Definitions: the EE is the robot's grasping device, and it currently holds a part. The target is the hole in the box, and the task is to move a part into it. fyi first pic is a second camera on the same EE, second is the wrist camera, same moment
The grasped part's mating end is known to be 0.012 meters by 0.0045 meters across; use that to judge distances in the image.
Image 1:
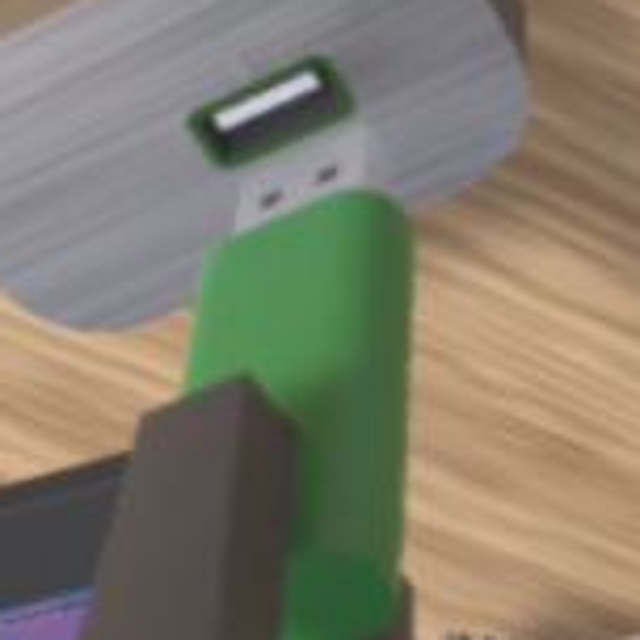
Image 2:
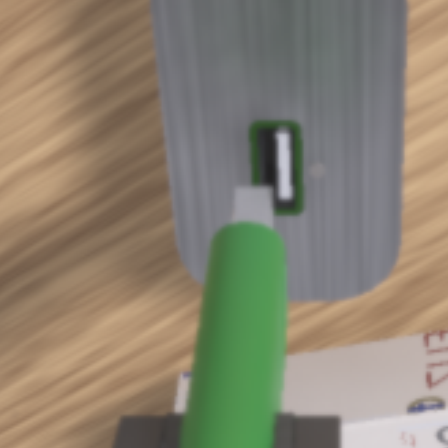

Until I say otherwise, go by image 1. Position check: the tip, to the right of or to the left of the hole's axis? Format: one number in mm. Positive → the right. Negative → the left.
4.5
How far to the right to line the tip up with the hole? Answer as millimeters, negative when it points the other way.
-4.5
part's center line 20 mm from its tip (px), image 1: (301, 316)
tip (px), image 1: (317, 169)
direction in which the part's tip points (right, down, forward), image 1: [0.00, -0.66, 0.75]
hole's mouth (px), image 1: (270, 113)
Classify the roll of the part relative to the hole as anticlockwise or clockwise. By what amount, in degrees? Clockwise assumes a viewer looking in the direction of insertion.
0°
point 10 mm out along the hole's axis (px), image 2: (273, 211)
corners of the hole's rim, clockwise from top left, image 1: (194, 120), (318, 63), (347, 107), (224, 162)
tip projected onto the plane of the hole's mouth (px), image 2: (259, 193)
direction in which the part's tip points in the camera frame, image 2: [0.00, -0.66, 0.75]
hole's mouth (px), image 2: (277, 169)
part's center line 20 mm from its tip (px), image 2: (245, 321)
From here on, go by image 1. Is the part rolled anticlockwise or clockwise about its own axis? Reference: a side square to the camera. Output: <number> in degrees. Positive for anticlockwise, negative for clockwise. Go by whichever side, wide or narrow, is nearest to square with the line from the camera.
35
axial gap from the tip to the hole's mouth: 7.7 mm
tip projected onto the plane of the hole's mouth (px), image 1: (322, 119)
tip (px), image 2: (255, 225)
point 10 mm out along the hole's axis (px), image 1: (261, 178)
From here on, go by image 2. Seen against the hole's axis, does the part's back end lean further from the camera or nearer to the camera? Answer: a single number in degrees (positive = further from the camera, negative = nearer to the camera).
0
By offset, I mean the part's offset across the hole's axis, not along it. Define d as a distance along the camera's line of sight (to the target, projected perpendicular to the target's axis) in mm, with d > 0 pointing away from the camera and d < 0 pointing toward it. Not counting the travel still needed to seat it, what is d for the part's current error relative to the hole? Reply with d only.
4.0
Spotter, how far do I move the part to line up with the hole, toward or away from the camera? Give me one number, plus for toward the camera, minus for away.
+4.0 mm
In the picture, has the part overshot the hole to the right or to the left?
It has overshot to the left.
